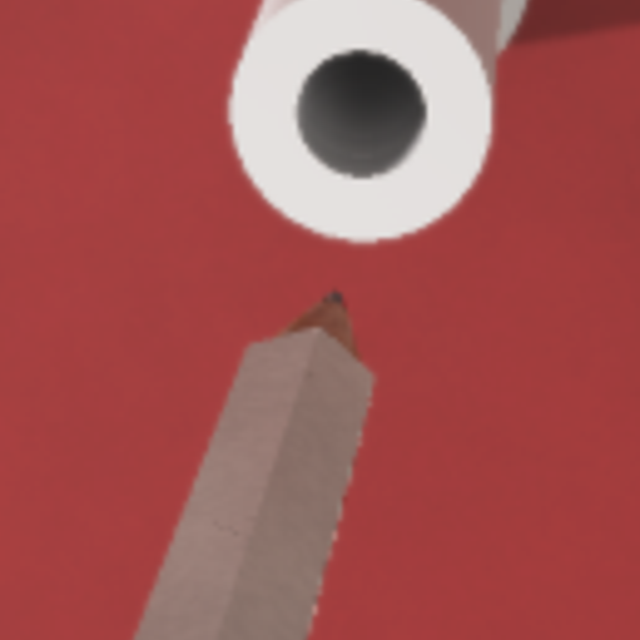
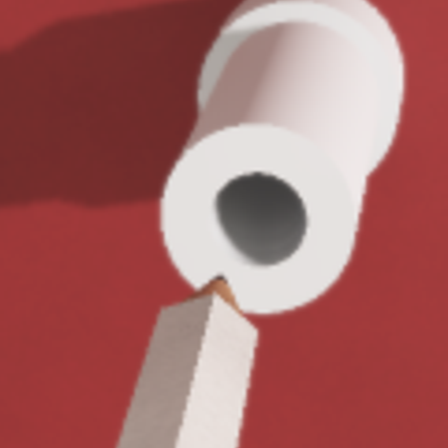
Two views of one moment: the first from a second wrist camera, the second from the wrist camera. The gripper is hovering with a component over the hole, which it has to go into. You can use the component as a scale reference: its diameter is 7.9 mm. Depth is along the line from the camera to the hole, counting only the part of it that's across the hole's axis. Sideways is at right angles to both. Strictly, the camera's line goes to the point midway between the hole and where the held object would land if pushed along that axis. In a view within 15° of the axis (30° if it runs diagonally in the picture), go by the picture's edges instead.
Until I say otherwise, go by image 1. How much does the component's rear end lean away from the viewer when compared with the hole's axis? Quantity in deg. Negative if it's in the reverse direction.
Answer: +0.9

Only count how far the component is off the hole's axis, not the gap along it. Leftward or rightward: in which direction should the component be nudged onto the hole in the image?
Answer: Leftward

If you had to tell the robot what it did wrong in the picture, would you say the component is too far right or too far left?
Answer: I'd say it's too far right.

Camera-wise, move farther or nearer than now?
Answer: Nearer

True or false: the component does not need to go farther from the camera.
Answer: True

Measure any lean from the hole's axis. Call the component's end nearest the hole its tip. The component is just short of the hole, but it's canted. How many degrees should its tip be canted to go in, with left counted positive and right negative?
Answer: +1.8°

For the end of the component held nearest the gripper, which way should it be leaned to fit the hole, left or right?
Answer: right
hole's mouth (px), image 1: (361, 114)
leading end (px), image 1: (335, 297)
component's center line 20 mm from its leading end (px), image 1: (296, 417)
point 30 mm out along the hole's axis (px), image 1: (329, 247)
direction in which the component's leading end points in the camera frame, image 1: [0.03, -0.39, 0.92]
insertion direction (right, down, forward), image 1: [0.00, -0.38, 0.92]
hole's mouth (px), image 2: (258, 220)
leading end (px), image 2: (220, 278)
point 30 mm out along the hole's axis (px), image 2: (222, 326)
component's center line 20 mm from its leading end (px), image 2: (199, 362)
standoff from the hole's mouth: 2.87 cm
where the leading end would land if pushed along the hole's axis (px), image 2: (255, 182)
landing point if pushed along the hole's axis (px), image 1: (364, 164)
